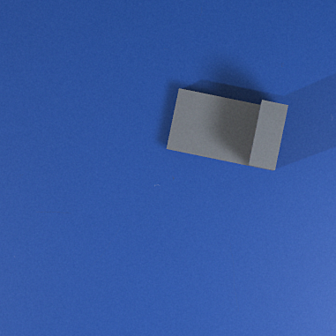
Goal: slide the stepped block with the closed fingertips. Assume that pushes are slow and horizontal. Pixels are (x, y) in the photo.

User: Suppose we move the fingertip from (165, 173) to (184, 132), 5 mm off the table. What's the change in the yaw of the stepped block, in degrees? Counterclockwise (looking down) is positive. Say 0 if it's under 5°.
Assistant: -23
